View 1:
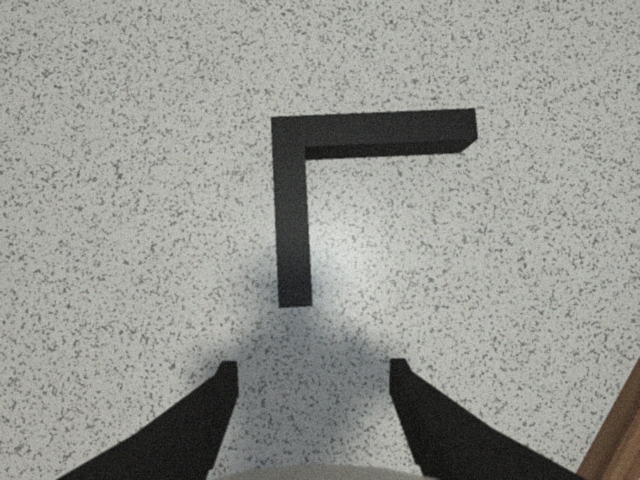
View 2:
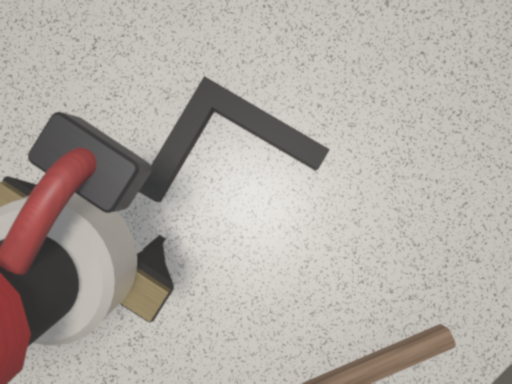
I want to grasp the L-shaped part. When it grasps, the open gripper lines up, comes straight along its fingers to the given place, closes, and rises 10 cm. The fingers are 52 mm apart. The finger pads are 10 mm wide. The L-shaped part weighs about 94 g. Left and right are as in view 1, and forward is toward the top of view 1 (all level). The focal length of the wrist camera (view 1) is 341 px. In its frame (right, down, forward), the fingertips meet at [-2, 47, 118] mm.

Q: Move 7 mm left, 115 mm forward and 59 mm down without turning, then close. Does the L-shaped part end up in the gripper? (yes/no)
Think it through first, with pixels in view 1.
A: Open fingertips: [254, 127] and [349, 127]
Their height above the table: 39 mm
Way in: clear.
Between the pads: nothing. They close 12 mm short of it.
Answer: no

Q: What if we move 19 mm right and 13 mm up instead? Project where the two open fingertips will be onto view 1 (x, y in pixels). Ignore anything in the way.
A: [292, 390] and [460, 387]

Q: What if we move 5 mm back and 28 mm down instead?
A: [252, 370] and [374, 368]

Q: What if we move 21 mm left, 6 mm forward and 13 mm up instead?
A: [160, 369] and [330, 367]
